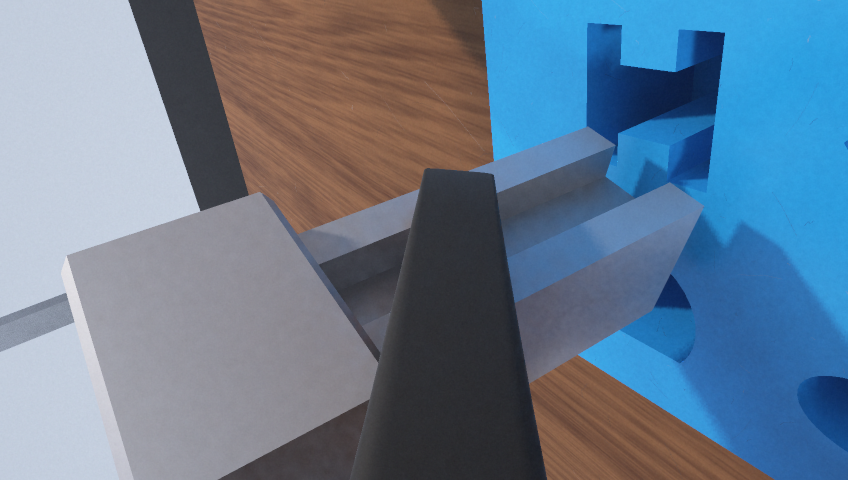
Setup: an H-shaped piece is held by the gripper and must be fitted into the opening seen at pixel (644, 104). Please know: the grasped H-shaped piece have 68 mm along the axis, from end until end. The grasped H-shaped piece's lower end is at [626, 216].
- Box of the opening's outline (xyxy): [586, 23, 723, 188]
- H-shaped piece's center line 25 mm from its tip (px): [490, 281]
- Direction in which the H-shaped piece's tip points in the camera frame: [0.84, -0.35, 0.42]
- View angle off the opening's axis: 40°
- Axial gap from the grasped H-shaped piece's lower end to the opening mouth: 0.5 cm
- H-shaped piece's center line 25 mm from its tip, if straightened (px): [495, 286]
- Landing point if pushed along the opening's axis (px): [649, 204]

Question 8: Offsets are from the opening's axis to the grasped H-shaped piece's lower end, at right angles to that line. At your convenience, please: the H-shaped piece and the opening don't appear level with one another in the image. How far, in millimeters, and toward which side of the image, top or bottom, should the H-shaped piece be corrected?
Toward the top, 13 mm

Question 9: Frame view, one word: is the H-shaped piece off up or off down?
down

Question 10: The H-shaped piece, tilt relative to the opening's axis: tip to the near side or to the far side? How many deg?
2° to the near side

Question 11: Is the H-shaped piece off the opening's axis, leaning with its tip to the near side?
Yes

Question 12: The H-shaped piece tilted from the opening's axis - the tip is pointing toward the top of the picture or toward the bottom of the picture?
Down

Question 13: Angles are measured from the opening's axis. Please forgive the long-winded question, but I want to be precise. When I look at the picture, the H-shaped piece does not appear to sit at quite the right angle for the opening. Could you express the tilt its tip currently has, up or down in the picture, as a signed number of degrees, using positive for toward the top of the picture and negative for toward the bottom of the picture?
-2°

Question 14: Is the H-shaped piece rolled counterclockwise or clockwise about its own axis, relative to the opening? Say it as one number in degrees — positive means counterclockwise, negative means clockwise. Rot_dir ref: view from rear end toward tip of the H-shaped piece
-18

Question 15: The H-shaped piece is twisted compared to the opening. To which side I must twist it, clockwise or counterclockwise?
Counterclockwise

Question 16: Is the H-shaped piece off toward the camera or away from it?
away

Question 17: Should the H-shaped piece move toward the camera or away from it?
toward
